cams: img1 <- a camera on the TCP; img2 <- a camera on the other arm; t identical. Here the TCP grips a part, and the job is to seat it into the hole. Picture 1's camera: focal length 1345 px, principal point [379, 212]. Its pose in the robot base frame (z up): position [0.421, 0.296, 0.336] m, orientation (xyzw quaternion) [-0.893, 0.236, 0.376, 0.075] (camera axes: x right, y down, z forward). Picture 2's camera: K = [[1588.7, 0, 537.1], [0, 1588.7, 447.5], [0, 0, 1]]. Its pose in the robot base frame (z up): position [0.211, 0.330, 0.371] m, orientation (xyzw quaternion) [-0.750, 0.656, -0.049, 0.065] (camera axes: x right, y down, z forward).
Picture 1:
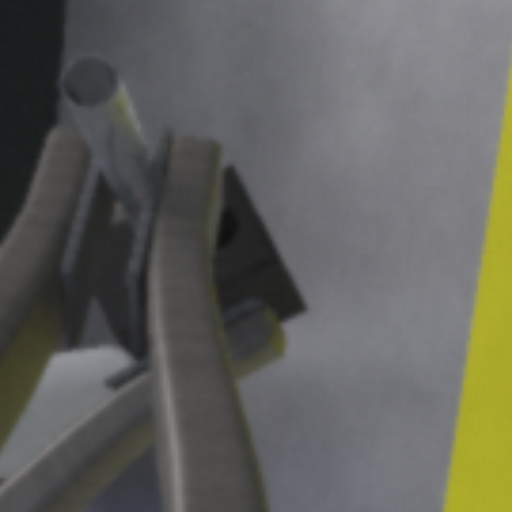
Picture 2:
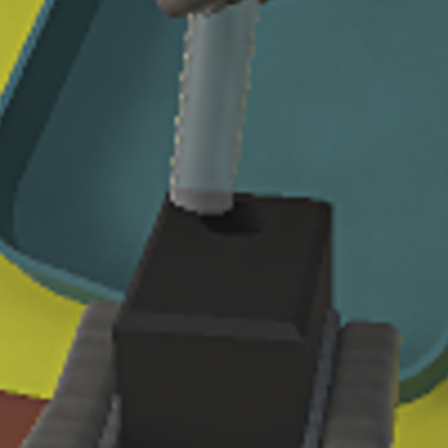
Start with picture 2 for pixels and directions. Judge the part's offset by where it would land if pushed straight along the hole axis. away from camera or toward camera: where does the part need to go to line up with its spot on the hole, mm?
away from camera, 7.6 mm

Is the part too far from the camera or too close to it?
Too close to the camera, by 7.6 mm.

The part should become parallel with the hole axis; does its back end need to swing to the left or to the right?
Left

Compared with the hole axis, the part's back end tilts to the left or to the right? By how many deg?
Right, 8°
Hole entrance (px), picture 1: [213, 226]
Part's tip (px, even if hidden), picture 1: [155, 226]
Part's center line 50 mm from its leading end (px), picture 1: [115, 139]
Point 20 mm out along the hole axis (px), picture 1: [188, 188]
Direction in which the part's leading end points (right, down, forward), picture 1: [-0.06, 0.23, 0.97]
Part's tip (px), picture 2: [201, 199]
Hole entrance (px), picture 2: [236, 218]
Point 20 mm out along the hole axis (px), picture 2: [231, 51]
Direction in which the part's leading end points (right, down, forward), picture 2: [-0.22, 0.84, 0.50]
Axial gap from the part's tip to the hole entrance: 6.4 mm
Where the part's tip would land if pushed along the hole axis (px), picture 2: [203, 251]
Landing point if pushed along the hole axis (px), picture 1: [164, 237]
